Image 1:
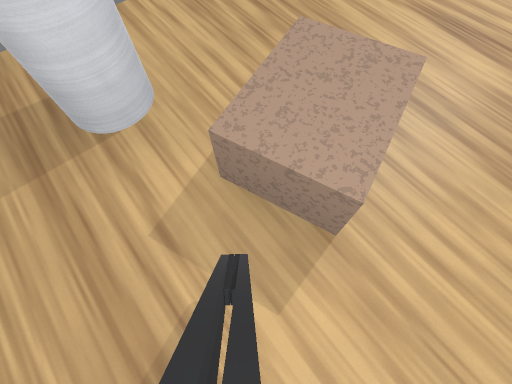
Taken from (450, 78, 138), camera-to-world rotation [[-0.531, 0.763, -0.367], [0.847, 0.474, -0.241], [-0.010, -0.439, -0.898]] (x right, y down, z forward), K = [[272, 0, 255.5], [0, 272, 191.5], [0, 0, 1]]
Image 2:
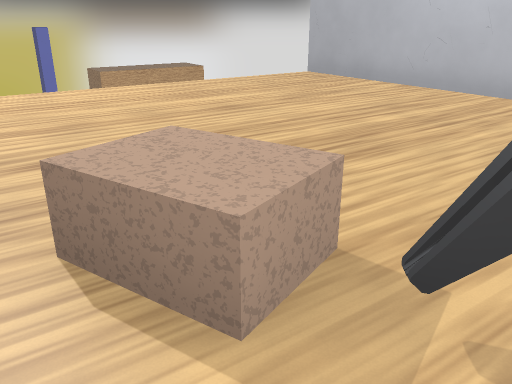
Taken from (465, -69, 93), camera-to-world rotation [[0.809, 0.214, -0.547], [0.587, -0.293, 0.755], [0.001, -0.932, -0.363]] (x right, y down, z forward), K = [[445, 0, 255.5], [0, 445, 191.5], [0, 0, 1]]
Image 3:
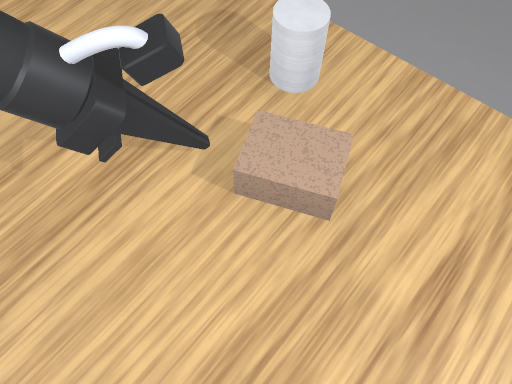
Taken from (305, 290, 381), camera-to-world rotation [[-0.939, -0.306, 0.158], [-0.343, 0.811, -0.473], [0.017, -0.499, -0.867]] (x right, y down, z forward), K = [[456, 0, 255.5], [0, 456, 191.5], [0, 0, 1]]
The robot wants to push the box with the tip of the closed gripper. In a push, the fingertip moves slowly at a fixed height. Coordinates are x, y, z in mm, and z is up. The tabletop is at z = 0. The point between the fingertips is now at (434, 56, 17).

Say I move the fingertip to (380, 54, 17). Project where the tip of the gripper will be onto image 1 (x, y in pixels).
(290, 167)

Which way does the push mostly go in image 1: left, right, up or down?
up

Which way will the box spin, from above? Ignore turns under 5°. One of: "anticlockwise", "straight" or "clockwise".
straight

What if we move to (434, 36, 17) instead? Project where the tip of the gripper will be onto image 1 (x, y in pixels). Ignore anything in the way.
(199, 236)
